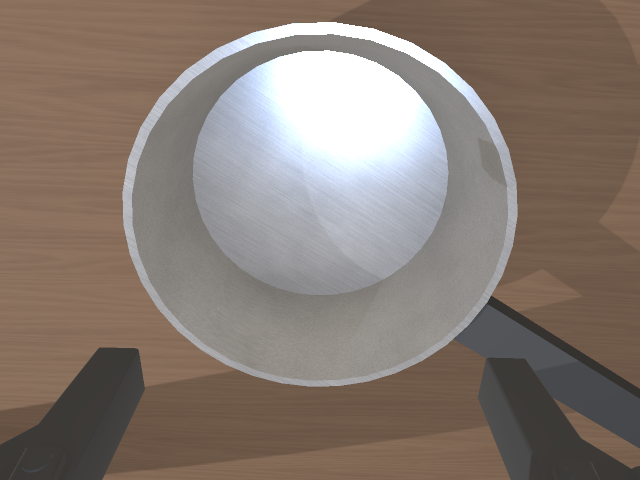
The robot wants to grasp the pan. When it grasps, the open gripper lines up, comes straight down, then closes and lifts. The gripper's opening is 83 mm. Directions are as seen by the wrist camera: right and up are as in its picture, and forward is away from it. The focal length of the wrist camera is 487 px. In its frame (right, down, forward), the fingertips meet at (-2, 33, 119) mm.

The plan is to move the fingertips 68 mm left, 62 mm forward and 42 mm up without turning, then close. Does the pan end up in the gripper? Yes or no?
No

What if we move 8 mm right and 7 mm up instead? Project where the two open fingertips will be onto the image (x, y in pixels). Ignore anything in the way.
(175, 341) and (515, 350)

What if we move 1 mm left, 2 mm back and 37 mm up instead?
(137, 216) and (481, 226)

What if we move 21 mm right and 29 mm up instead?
(227, 252) and (566, 262)

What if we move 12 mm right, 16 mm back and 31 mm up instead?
(168, 245) and (561, 256)
